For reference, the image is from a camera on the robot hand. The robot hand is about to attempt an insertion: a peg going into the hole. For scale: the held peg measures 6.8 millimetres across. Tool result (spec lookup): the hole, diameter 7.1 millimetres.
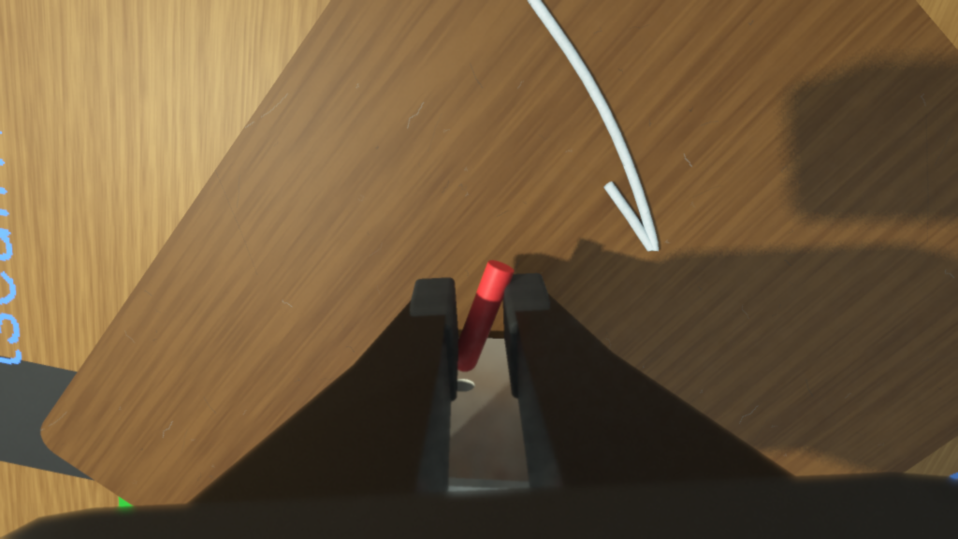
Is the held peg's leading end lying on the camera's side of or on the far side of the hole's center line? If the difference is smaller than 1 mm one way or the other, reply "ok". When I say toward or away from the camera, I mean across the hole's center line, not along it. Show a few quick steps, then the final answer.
Leading end at (461, 369), hole at (461, 385)
Gap along the axis ≈ 6.7 mm
Pushed straight in, it lands at (460, 391)
Its miss has a component of 6.3 px towards the camera
Scale that way ≈ 1.86 px/mm
Offset = 6.3 / 1.86 = 3.4 mm
Final answer: camera's side

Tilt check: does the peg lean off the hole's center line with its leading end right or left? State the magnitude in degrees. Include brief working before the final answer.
Leading end at (461, 369)
30 mm back along its center line: (499, 269)
If it were straight, that would be at (461, 260)
The difference has a component of 38.1 px right
At about 4.03 px/mm, that's 38.1 / 4.03 = 9.5 mm
Its back end leans asin(9.5 / 30) = 18° that way, so its leading end points left
Final answer: 18° left

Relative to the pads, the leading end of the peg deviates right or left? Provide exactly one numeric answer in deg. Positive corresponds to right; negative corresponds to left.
-22

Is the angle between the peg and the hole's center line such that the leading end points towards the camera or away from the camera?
away

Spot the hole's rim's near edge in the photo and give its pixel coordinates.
(461, 391)

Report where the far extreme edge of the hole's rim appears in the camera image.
(461, 379)

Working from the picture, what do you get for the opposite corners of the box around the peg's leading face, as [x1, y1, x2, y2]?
[455, 365, 466, 372]

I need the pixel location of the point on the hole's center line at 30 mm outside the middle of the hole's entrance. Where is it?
(462, 282)

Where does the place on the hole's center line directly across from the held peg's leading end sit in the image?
(462, 363)

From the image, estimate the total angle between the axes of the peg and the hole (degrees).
19
